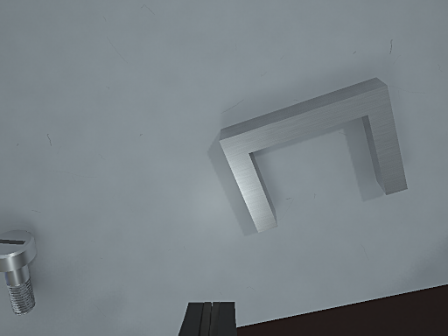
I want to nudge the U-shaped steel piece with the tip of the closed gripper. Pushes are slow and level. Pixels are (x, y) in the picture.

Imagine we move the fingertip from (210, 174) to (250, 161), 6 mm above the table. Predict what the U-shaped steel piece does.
It slides along with almost no turn.

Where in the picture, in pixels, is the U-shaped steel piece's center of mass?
(310, 146)
